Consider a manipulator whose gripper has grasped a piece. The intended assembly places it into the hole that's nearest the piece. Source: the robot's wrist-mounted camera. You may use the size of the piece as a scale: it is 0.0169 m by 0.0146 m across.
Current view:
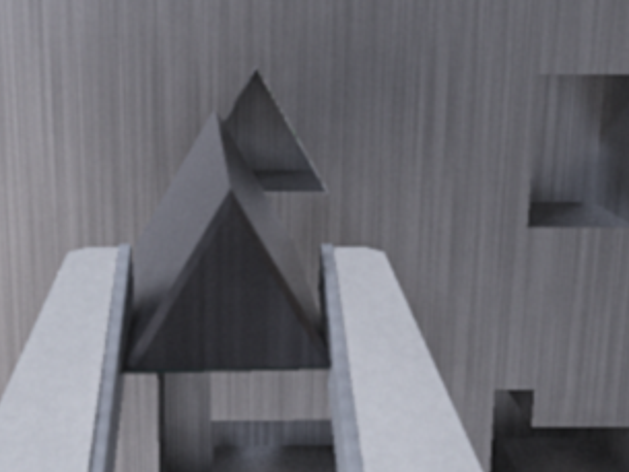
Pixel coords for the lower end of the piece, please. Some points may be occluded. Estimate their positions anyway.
(214, 197)
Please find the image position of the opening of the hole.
(255, 151)
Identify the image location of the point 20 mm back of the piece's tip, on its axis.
(222, 258)
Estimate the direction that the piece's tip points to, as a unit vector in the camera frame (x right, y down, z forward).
[-0.06, -0.28, 0.96]
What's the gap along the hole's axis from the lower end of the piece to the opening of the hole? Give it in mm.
Can't tell exactly when looking along the axis: about 5 to 19 mm. A side view would settle it.
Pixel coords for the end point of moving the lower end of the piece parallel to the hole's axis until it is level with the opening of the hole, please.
(216, 171)
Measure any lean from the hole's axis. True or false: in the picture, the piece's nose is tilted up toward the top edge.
True
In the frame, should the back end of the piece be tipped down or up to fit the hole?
up
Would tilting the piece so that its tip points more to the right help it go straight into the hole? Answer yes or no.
yes
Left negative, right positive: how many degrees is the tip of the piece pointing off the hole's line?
-3°
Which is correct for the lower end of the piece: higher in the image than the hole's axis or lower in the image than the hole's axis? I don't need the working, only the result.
Lower
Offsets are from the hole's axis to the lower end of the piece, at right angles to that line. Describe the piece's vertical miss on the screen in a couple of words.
Too far down
